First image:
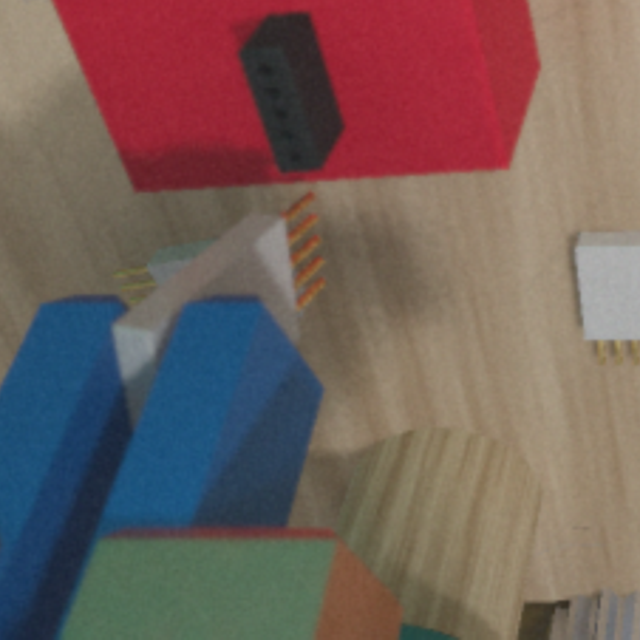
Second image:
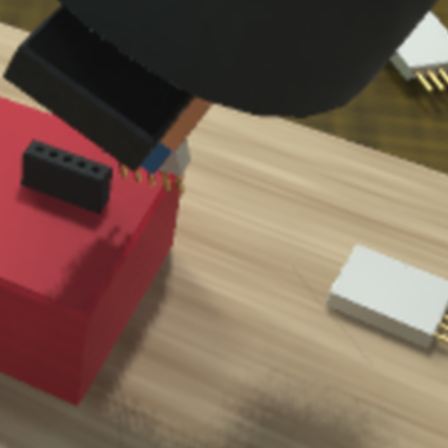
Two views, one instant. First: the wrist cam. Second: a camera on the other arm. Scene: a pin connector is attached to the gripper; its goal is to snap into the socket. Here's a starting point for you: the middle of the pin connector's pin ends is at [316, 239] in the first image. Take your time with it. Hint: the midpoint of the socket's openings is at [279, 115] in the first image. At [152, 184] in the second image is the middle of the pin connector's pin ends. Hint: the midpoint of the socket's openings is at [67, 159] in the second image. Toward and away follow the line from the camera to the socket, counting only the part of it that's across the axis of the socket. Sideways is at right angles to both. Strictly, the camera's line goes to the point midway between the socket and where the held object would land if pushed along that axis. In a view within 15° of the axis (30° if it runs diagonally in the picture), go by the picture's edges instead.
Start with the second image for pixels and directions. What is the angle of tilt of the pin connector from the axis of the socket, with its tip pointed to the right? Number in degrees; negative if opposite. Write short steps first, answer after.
Tip at [152, 184]
10 mm back along its center line: [143, 143]
If it were straight, that would be at [158, 137]
The difference has a component of 15.0 px to the left
At about 6.51 px/mm, that's 15.0 / 6.51 = 2.3 mm
Its rear end leans asin(2.3 / 10) = 13° that way, so its tip points to the right
Answer: 13

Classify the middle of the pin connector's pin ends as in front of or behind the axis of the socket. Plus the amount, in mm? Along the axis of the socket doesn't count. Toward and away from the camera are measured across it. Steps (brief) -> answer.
The second image: tip at [152, 184], socket at [67, 159]
The first image: tip at [316, 239], socket at [279, 115]
Let g be the gap along the axis, d the offset away from the second image's camera, and s the offset to the right in the second image
s ≈ 14.1 mm
In the second image it looks -2.7 mm out along the axis: 0.74 g + 0.67 d - 0.03 s = -2.7
In the first image it looks 9.0 mm out along the axis: 0.67 g - 0.65 d + 0.37 s = 9.0
Solving: g = 1.1 mm, d = -4.7 mm
Answer: in front, 4.7 mm

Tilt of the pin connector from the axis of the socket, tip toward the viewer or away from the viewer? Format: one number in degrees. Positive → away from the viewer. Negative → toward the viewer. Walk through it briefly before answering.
Tip at [152, 184]
10 mm back along its center line: [143, 143]
If it were straight, that would be at [158, 137]
The difference has a component of 5.3 px toward the viewer
At about 4.15 px/mm, that's 5.3 / 4.15 = 1.3 mm
Its rear end leans asin(1.3 / 10) = 7° that way, so its tip points away from the viewer
Answer: 7

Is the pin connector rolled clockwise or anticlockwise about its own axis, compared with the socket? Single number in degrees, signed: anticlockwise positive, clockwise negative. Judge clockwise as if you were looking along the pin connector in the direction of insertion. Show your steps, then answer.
Across its tip, its midline runs from [121, 174] to [184, 193]
Matched to the socket, that would run from [120, 176] to [185, 191]
So it's rolled about 4° clockwise
Answer: -4

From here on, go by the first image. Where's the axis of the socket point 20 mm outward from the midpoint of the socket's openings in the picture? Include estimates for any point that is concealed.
[181, 261]

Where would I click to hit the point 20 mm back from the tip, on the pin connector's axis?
[179, 367]

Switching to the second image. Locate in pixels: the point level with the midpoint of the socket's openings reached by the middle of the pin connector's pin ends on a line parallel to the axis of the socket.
[151, 189]

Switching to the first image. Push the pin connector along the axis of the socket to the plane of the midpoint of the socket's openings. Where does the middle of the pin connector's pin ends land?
[320, 232]

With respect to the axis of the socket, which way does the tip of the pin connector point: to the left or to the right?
right

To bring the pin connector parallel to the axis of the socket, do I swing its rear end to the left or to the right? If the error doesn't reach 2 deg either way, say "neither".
right
